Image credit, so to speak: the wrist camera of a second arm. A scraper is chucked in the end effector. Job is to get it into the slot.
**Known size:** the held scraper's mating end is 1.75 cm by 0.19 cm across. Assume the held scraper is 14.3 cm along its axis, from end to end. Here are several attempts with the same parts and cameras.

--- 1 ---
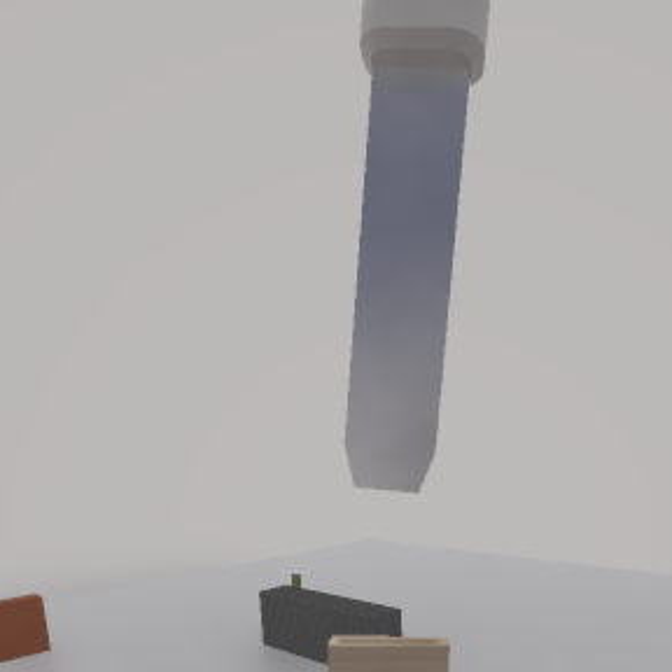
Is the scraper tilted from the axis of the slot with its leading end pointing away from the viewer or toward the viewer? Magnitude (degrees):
1° away
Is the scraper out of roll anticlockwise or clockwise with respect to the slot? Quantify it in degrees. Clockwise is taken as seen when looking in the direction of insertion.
7° clockwise
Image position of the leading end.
(386, 490)

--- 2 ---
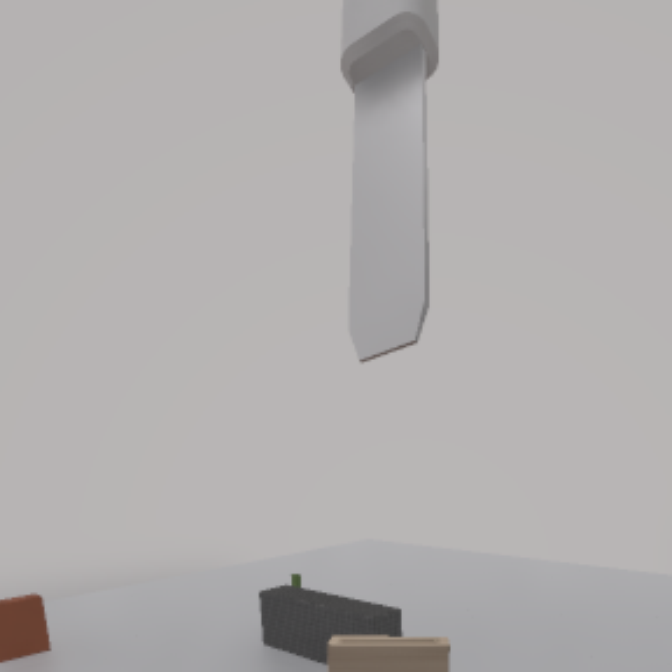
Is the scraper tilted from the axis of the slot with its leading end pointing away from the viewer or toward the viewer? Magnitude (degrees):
22° toward
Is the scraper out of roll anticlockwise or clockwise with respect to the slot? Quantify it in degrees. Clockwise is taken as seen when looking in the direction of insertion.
29° clockwise
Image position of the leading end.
(387, 352)

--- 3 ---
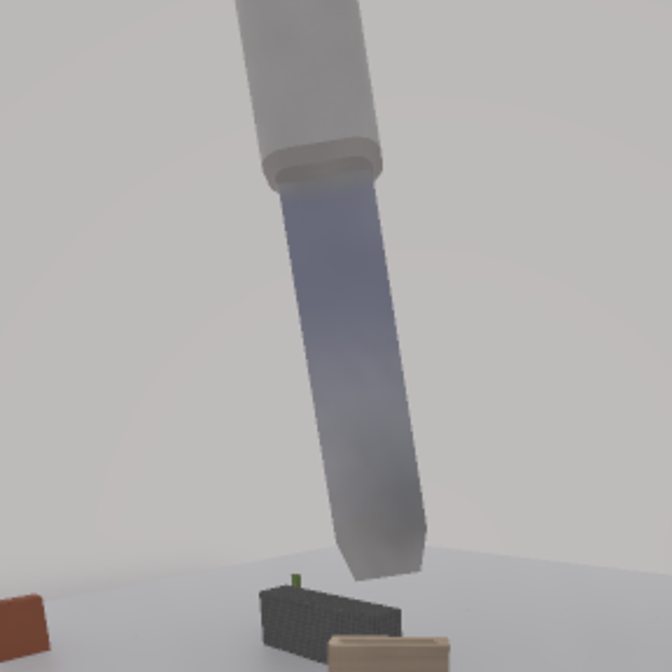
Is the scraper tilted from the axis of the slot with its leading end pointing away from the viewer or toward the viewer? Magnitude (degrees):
3° toward
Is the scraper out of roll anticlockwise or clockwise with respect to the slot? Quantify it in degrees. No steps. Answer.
0°
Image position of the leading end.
(388, 576)
